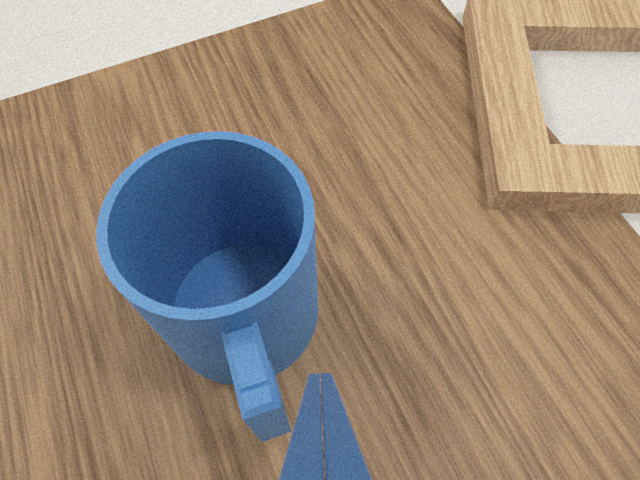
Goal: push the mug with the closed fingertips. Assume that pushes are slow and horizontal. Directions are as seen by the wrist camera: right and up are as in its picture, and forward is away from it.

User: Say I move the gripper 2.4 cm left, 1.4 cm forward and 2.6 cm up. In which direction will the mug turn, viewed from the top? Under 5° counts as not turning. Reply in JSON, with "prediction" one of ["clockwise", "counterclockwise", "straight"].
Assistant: {"prediction": "straight"}
